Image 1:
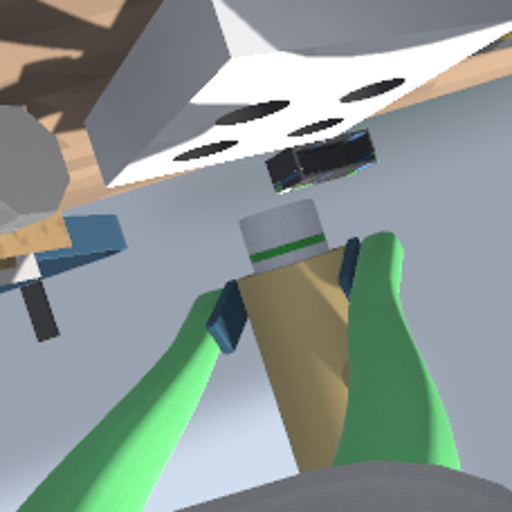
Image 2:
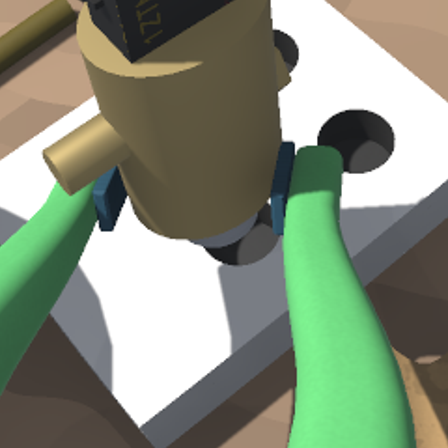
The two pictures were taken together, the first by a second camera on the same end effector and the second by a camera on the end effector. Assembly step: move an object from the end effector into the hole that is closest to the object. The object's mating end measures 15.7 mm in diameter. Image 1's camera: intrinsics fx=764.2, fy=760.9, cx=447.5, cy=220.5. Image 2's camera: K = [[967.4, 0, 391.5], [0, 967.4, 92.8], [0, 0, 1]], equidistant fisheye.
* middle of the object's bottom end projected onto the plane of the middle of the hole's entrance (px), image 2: [230, 266]
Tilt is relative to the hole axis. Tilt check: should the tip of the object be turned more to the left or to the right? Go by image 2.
right
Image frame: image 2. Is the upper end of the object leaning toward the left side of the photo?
No
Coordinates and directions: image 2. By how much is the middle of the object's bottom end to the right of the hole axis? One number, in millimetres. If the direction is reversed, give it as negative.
-3.7
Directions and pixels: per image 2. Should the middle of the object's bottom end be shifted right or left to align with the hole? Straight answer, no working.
right
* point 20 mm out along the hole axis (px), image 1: [282, 200]
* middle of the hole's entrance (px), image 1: [253, 113]
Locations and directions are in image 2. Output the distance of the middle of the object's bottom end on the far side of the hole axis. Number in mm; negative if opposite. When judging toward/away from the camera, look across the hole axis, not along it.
-7.6
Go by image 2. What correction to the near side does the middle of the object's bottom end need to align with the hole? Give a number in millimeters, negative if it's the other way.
-7.6
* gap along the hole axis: 21.9 mm
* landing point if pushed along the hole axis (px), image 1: [241, 107]
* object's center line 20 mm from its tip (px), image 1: [305, 301]
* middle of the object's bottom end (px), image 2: [214, 210]
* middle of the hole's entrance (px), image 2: [239, 229]
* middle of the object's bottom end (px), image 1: [275, 209]
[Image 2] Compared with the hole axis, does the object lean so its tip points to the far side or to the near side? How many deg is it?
1.0° to the near side
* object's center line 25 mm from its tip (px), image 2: [197, 127]
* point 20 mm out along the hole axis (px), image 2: [227, 176]
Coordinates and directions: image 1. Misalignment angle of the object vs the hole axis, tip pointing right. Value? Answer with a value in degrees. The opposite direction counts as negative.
0.7
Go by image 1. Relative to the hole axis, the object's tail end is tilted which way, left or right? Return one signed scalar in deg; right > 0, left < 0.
-0.7
